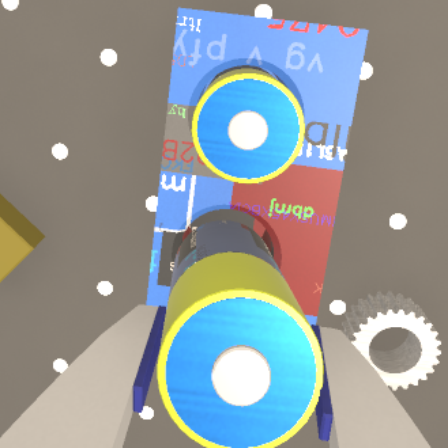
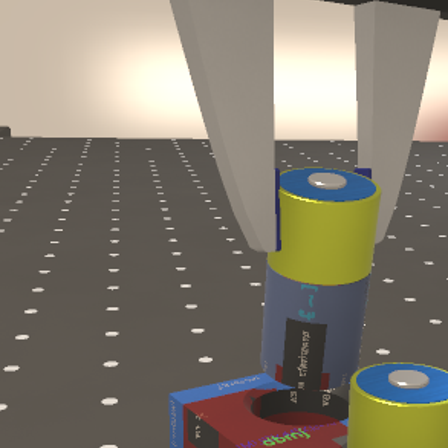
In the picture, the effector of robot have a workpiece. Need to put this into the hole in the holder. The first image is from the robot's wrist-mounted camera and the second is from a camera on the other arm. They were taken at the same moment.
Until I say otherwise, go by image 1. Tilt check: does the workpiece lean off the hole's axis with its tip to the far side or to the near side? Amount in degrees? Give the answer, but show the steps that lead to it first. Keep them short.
If it were straight, the workpiece would be seen about 27° from end-on
It's seen about 18° from end-on
Its rear end leans 27 - 18 = 9° to the near side, so its tip points to the far side
So: Far side, 9 degrees
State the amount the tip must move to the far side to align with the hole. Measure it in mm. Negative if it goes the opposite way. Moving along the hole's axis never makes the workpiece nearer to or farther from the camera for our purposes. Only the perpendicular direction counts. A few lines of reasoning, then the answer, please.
Image 1: tip at (223, 269), hole at (226, 256)
Image 2: tip at (309, 364), hole at (301, 401)
Let g be the gap along the axis, d the offset away from image 1's camera, and s the offset to the right in image 1
s ≈ -0.7 mm
In image 1 it looks 3.1 mm out along the axis: 0.44 g + 0.9 d = 3.1
In image 2 it looks 9.7 mm out along the axis: 0.92 g + 0.3 d - 0.26 s = 9.7
Solving: g = 11.0 mm, d = -1.9 mm
So: 1.9
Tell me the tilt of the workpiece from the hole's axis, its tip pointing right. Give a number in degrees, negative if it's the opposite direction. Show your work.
Tip at (223, 269)
50 mm back along its center line: (240, 373)
If it were straight, that would be at (216, 422)
The difference has a component of 22.6 px right
At about 6.45 px/mm, that's 22.6 / 6.45 = 3.5 mm
Its rear end leans asin(3.5 / 50) = 4° that way, so its tip points left
So: -4
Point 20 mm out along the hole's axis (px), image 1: (224, 293)
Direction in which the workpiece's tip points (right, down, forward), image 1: [-0.01, 0.00, 1.00]
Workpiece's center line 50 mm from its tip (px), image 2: (327, 183)
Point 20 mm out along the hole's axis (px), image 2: (304, 331)
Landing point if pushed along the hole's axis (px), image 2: (308, 402)
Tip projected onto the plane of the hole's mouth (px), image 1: (224, 250)
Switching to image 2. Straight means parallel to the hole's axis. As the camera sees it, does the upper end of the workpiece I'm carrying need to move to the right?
No
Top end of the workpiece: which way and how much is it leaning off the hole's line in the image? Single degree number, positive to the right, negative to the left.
3°
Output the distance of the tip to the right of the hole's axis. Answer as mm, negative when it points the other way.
1.7
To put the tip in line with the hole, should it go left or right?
Left
